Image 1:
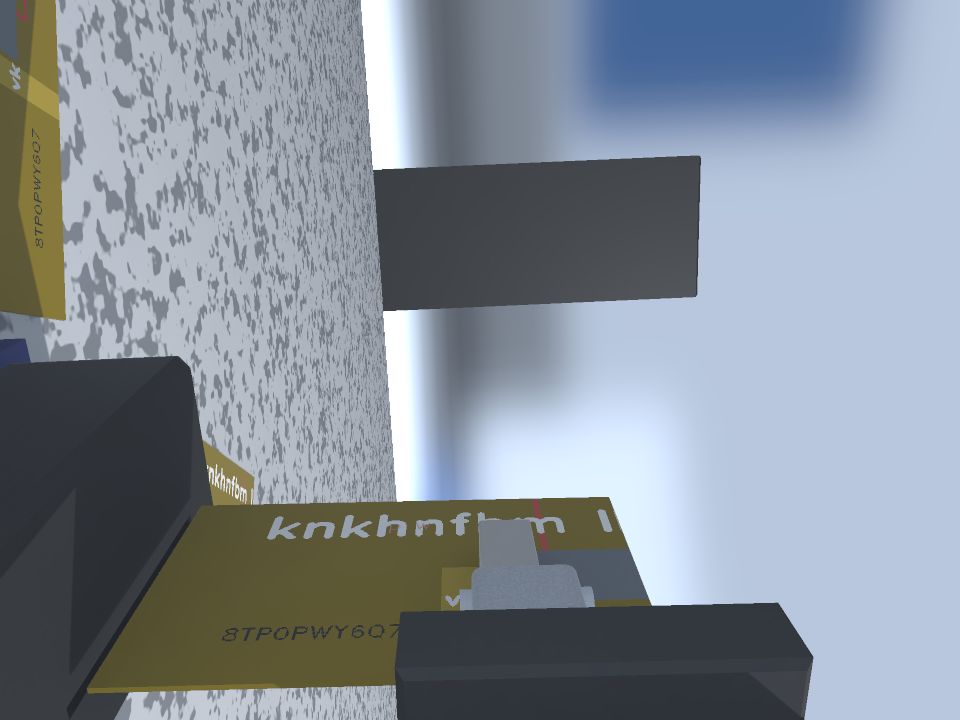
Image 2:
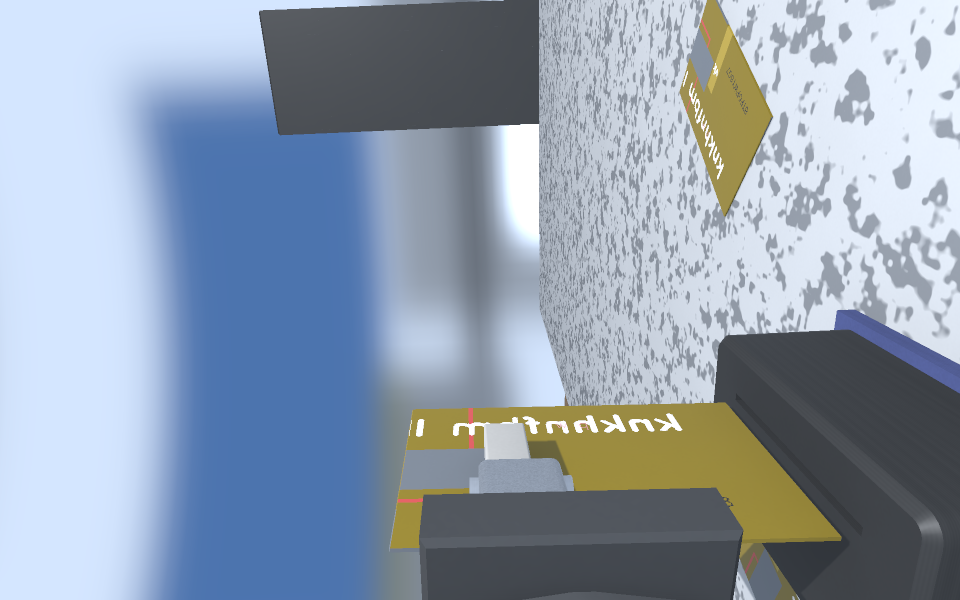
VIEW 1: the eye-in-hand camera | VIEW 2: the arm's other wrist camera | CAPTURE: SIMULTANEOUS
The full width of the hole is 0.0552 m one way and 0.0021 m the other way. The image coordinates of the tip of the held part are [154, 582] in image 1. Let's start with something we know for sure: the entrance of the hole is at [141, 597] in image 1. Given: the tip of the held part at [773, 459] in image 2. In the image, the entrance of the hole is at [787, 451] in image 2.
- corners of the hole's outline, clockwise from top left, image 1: [189, 515], [191, 523], [70, 718], [67, 706]
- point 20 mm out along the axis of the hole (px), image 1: [254, 592]
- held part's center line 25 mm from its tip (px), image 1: [295, 578]
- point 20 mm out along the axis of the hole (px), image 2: [700, 456]
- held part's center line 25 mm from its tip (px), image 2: [666, 461]
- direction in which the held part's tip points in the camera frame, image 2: [1.00, -0.02, 0.02]
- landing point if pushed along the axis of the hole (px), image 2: [783, 458]
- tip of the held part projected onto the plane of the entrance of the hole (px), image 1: [140, 582]
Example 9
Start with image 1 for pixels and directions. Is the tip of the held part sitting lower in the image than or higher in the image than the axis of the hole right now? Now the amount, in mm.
higher, 2.6 mm
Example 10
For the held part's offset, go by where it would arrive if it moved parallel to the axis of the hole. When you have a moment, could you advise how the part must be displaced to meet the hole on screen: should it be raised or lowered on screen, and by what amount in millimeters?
Lowered, 2.6 mm
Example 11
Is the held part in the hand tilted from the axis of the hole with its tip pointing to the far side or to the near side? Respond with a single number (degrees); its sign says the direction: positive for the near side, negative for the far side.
+1
